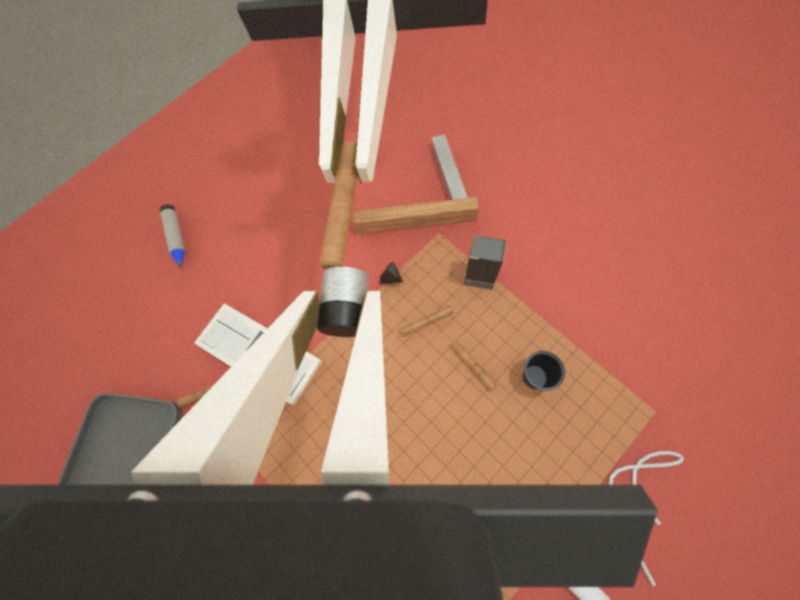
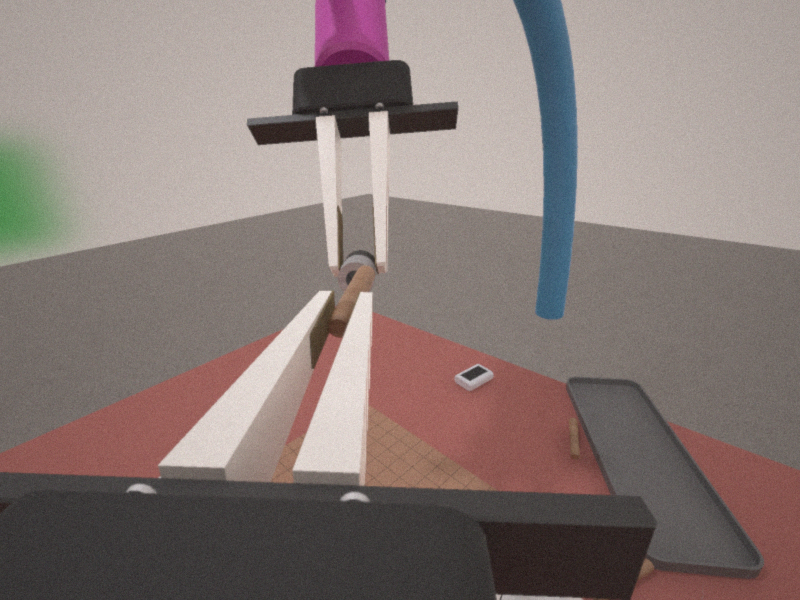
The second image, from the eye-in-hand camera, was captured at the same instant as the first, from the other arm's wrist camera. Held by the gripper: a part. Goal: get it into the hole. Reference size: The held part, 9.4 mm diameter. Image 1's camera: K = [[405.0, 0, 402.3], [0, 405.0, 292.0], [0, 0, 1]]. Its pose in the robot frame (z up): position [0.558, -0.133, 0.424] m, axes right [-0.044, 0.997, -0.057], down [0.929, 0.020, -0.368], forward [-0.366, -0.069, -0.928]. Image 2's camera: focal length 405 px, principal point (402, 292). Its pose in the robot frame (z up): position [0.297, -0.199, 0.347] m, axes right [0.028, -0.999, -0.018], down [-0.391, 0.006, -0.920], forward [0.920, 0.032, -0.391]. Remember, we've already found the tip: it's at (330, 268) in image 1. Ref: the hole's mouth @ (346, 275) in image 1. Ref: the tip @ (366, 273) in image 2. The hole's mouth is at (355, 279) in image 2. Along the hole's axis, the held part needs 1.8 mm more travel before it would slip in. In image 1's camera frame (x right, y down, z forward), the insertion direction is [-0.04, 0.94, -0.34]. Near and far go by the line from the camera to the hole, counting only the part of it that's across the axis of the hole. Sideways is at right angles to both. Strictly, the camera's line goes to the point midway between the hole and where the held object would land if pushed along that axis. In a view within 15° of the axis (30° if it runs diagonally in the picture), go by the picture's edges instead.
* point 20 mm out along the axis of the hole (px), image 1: (349, 233)
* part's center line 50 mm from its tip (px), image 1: (348, 166)
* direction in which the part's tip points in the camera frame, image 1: [-0.10, 0.93, -0.34]
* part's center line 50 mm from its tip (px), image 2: (344, 315)
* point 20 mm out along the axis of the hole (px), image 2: (350, 294)
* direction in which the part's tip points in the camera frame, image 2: [0.09, -0.37, 0.93]
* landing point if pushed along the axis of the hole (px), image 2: (366, 272)
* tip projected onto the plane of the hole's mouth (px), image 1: (330, 272)
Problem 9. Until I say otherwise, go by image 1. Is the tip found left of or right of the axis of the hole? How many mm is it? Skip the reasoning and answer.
left, 6.6 mm
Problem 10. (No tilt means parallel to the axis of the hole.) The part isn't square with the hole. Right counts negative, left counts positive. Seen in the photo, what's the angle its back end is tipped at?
-4°
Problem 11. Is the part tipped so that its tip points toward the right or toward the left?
Its tip points toward the left.
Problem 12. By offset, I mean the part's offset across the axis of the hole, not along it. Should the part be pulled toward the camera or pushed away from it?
pushed
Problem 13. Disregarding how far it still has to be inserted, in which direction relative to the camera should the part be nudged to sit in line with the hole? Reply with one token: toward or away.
away
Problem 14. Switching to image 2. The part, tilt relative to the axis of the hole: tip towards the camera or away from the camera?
towards
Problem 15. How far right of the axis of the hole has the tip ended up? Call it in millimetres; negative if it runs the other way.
4.0
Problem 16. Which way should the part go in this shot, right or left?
It should go left.
